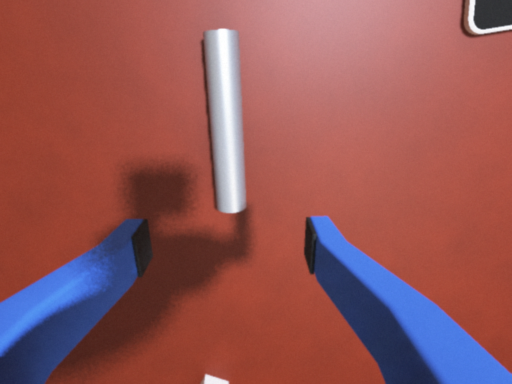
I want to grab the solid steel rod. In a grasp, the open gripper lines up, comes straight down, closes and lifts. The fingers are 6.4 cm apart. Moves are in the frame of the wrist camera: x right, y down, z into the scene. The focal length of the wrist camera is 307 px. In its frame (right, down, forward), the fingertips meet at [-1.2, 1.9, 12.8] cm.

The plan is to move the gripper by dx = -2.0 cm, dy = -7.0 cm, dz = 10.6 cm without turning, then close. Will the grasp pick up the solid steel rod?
Yes.

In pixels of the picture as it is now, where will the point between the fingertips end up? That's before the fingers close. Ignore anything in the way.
[214, 124]

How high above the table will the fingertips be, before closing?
0.4 cm

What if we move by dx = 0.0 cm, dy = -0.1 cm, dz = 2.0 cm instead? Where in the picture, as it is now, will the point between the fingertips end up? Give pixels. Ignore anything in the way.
[231, 228]

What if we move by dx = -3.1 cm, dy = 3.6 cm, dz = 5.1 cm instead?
[182, 286]
